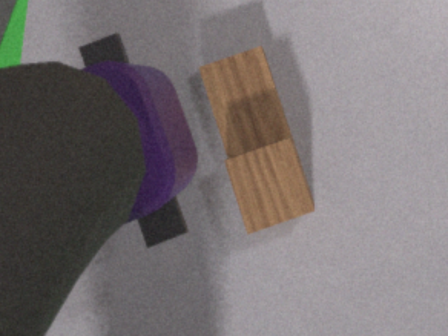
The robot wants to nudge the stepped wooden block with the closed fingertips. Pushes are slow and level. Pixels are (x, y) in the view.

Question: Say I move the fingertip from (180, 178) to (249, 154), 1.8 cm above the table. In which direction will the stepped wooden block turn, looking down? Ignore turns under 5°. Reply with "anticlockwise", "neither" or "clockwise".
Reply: neither
